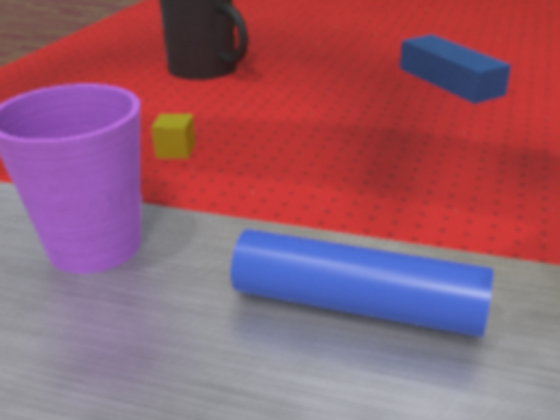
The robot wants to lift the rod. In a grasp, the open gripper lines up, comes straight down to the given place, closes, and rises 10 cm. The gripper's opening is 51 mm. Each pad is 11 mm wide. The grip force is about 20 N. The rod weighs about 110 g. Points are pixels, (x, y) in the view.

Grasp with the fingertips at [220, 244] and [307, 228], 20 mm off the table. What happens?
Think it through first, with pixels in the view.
Way in: clear.
The fingers overlap it by 9 mm from their tips.
They only catch its edge, so the first finger pushes it aside.
Answer: A finger catches its edge, and pushes it aside.
